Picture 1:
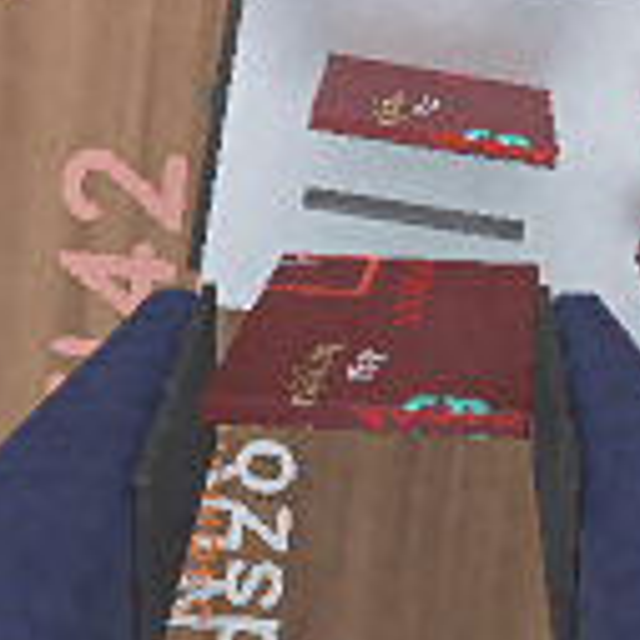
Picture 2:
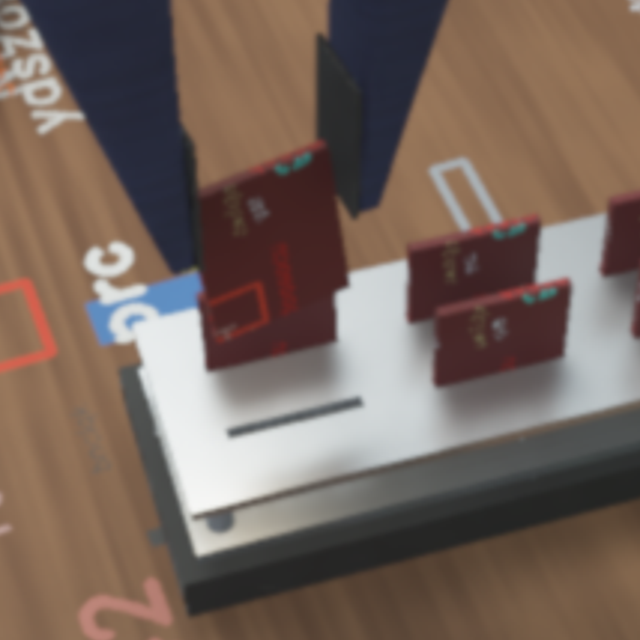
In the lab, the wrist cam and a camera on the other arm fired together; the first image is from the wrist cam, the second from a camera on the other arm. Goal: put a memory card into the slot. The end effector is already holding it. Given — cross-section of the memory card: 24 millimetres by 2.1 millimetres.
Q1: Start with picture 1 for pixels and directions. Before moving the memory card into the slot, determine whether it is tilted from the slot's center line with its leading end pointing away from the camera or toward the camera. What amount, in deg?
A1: Away, 4°

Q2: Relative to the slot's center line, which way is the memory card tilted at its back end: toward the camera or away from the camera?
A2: Toward

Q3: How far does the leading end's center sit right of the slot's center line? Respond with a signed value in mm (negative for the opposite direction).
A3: 0.3

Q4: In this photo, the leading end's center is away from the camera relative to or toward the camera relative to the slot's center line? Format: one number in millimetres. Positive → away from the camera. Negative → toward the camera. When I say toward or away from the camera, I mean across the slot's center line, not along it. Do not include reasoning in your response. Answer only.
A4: -4.1

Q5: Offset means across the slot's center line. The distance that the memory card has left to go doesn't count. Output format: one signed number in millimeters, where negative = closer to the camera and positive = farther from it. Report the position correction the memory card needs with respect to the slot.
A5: 4.1

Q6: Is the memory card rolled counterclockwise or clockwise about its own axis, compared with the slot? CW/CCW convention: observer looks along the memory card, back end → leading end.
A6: Counterclockwise

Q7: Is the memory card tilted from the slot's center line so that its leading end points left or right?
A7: Right

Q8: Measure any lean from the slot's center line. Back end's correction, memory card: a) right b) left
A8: a
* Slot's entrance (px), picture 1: (414, 214)
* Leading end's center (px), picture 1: (411, 268)
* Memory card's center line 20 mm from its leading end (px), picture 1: (384, 353)
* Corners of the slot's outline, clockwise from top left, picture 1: (305, 185), (525, 221), (521, 242), (301, 207)
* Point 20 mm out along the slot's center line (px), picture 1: (406, 291)
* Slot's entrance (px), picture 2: (295, 417)
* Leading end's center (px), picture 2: (282, 311)
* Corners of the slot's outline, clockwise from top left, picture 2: (224, 429), (360, 395), (365, 406), (228, 440)
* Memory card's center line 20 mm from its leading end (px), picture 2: (265, 226)
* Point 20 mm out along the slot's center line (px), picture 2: (290, 344)
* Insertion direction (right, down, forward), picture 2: [-0.01, 0.60, 0.80]
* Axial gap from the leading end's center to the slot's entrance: 23.8 mm
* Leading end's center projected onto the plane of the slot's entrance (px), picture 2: (288, 399)
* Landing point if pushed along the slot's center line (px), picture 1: (419, 179)

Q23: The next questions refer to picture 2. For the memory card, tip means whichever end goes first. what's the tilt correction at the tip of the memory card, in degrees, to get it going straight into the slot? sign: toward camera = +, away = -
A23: -2°
